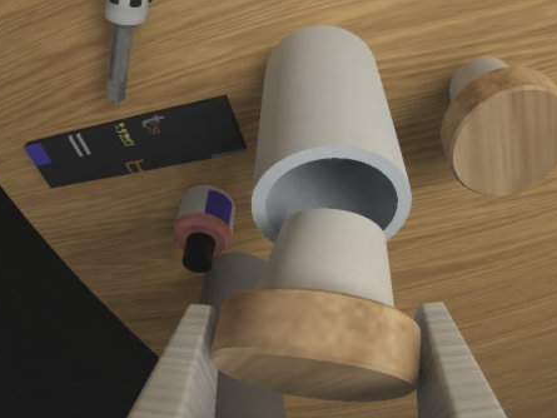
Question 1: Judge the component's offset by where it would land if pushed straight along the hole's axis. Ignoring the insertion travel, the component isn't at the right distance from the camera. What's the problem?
It's too far from the camera.

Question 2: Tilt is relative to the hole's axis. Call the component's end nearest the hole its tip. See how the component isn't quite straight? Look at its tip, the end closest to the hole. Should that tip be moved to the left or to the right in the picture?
Left

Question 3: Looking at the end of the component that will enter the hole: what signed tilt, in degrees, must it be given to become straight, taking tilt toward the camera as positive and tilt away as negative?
-11°

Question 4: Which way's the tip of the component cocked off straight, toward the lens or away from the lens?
Toward

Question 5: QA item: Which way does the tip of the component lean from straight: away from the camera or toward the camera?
The tip leans 11° toward the camera.
